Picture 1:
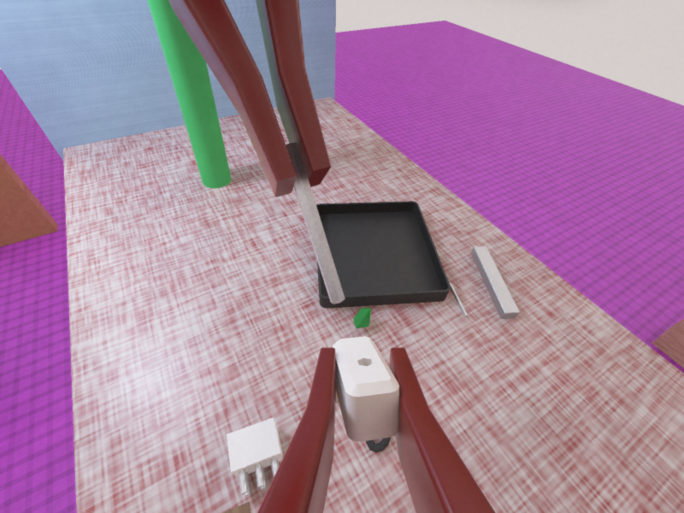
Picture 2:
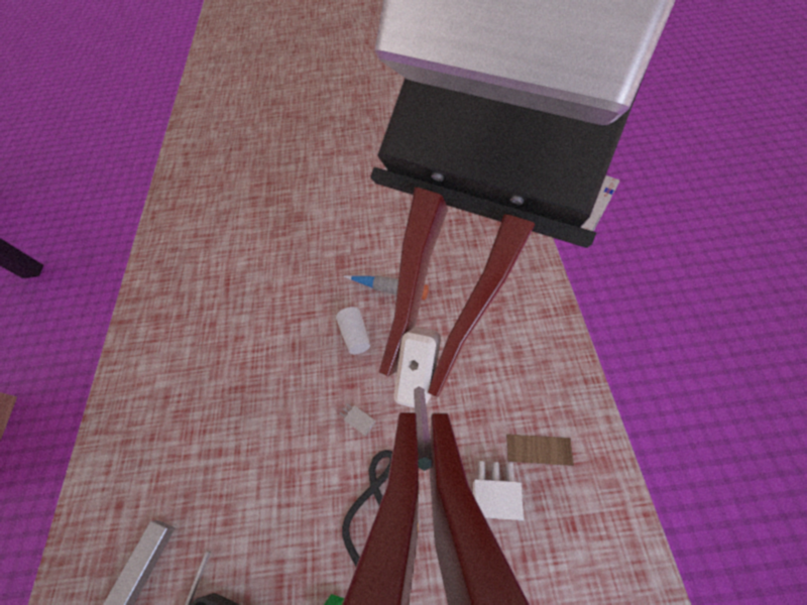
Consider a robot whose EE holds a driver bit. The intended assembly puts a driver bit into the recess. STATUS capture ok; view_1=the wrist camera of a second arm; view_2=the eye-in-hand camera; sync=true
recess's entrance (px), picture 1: (365, 361)
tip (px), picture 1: (338, 301)
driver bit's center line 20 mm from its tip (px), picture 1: (318, 238)
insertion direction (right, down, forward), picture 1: [0.03, 0.98, 0.19]
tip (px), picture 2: (418, 391)
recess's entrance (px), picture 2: (413, 365)
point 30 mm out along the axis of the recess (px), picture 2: (393, 388)
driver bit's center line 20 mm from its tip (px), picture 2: (420, 416)
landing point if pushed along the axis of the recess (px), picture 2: (428, 376)
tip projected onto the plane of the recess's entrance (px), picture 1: (340, 359)
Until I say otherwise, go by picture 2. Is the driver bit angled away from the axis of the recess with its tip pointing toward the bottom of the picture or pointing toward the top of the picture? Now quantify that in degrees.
3° up
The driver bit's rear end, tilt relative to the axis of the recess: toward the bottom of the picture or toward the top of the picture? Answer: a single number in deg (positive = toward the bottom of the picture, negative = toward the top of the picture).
3
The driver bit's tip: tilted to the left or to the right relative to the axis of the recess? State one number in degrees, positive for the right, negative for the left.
-14
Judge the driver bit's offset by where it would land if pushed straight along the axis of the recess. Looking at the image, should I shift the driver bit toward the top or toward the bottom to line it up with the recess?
Shift it toward the top of the image.
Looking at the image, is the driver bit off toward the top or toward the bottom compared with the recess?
It's off toward the bottom of the image.
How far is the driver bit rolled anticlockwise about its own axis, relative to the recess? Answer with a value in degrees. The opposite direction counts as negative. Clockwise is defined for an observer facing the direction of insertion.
7
